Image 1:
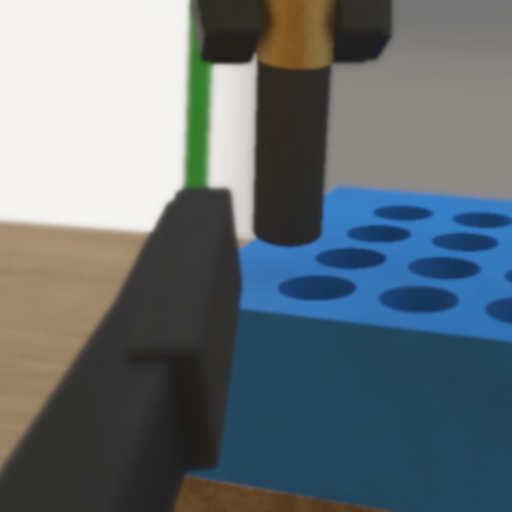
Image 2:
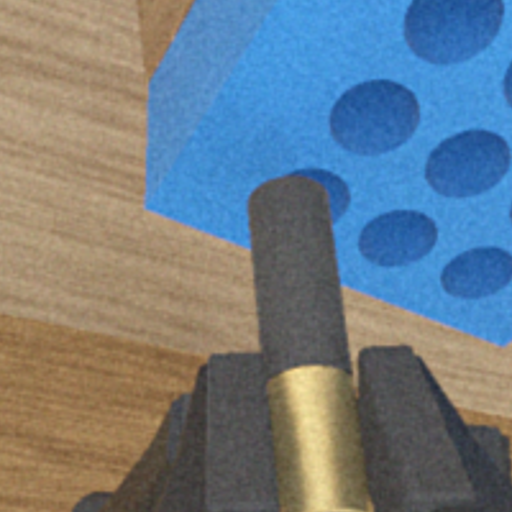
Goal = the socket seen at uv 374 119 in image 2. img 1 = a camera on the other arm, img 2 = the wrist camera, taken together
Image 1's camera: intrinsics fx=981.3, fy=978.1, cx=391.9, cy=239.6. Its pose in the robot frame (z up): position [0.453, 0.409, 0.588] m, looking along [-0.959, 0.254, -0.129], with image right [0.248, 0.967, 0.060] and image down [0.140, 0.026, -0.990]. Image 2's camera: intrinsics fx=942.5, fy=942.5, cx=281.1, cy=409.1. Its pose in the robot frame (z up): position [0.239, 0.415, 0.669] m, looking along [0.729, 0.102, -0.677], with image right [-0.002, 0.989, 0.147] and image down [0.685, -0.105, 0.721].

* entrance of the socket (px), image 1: [351, 258]
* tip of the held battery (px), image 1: [286, 233]
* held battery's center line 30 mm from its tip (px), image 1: [295, 36]
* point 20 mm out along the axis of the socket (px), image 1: [351, 135]
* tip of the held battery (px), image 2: [287, 200]
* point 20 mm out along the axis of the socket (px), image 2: [395, 230]
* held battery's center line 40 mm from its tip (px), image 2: [320, 494]
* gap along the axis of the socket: 6.7 mm
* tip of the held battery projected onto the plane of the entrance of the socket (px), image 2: [284, 165]
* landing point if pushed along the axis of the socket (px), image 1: [287, 275]
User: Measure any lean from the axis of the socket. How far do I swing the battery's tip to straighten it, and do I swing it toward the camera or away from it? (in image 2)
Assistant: 10°, away from the camera
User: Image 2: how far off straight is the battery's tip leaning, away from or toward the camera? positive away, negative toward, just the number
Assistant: -10°
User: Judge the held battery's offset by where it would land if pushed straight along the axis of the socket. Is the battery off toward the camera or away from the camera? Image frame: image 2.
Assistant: away from the camera
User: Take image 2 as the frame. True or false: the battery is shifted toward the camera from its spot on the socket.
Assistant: False
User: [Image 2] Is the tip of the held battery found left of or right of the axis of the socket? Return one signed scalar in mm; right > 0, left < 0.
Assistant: -12.3
